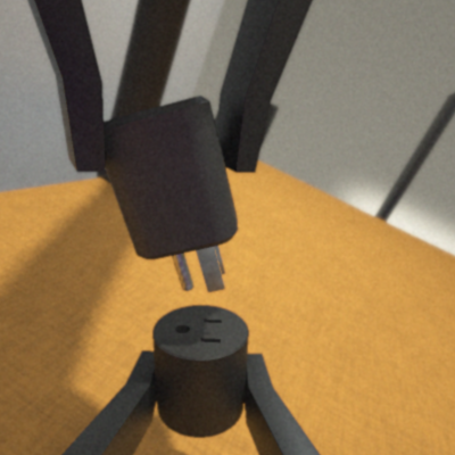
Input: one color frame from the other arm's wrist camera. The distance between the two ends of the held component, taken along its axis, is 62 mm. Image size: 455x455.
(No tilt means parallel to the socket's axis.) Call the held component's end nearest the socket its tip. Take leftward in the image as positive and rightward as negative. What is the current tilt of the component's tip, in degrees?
-15°
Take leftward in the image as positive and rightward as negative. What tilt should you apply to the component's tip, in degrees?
15°
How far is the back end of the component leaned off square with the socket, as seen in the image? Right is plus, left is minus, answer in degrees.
-15°
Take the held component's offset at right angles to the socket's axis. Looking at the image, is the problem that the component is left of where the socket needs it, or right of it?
It's right of it.
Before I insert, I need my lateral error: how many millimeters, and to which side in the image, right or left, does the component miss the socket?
2.1 mm, right
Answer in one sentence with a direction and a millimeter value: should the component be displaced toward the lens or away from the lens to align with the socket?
It should be displaced 4.6 mm toward the lens.
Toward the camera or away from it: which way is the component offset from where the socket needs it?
Away
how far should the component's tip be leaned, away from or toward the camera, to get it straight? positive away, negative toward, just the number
+2°
